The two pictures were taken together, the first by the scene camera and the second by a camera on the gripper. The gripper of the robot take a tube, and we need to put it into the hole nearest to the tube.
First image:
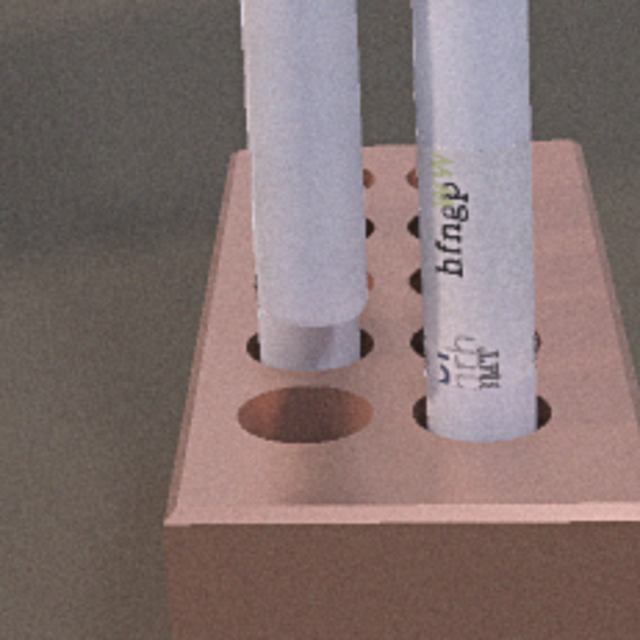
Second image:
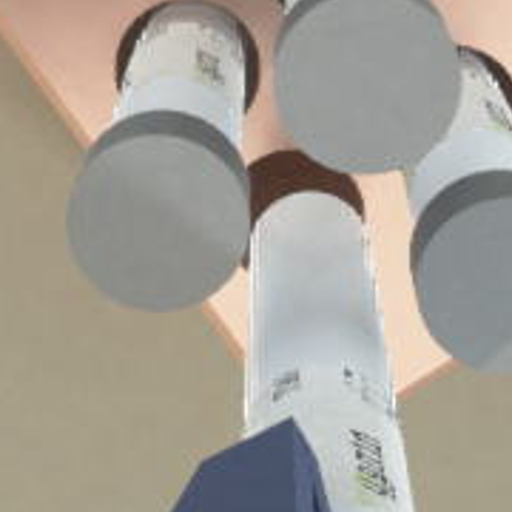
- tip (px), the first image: (314, 308)
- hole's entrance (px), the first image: (304, 414)
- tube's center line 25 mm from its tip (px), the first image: (301, 52)
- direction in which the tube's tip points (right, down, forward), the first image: [0.08, 0.95, 0.29]
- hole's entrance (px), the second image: (293, 219)
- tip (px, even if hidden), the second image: (309, 246)
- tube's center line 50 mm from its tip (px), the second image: (323, 462)
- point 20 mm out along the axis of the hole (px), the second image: (295, 283)
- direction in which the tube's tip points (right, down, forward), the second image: [0.06, -0.27, 0.96]
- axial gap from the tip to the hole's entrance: 11 mm
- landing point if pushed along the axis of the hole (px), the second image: (307, 213)
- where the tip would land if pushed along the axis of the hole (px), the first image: (319, 415)
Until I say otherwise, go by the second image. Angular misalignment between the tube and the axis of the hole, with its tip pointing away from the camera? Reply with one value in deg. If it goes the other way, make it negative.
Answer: 0
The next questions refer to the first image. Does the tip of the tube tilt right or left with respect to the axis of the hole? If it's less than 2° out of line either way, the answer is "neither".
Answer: neither
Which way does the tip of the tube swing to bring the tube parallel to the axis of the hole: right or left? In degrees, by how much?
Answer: 0°
